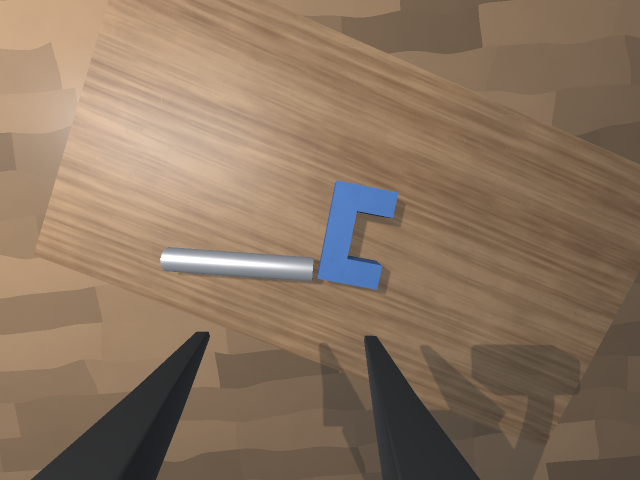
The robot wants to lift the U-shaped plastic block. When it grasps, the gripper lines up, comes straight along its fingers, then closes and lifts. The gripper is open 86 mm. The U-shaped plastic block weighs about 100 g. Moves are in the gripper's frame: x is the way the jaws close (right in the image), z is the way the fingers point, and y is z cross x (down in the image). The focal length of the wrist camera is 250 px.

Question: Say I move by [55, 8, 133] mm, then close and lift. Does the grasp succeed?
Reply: Yes

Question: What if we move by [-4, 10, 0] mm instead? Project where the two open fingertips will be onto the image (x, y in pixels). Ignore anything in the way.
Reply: [206, 345] and [355, 349]

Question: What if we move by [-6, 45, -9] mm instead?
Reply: [208, 394] and [348, 398]
